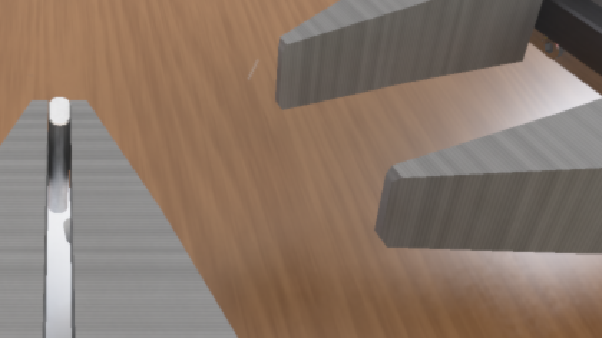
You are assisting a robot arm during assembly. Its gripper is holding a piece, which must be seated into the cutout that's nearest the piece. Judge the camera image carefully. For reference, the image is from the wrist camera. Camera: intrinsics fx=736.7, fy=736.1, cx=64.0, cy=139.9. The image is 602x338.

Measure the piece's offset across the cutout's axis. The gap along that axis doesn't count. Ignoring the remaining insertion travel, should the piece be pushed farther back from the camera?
Yes.
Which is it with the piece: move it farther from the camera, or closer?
Move it farther from the camera, 2.8 mm.
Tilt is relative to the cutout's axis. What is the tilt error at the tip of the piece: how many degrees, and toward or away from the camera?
2° away from the camera
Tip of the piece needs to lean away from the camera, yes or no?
No
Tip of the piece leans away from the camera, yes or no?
Yes
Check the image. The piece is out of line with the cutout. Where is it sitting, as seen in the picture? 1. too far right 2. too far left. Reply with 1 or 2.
2
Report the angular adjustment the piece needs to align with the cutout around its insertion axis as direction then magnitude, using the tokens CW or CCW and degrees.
CCW 9
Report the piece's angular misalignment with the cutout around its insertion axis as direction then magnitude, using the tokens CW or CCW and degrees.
CW 9
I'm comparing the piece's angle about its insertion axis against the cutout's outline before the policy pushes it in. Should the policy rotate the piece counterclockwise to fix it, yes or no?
Yes.
